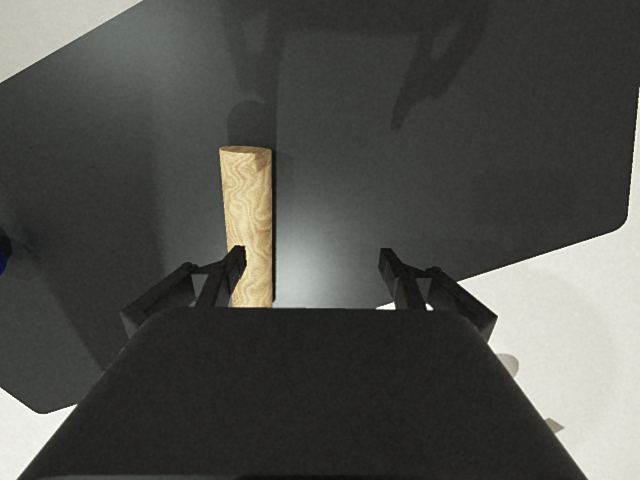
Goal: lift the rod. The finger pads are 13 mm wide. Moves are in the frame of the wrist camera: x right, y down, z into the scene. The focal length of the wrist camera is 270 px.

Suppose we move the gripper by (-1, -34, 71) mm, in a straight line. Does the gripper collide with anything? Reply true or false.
true
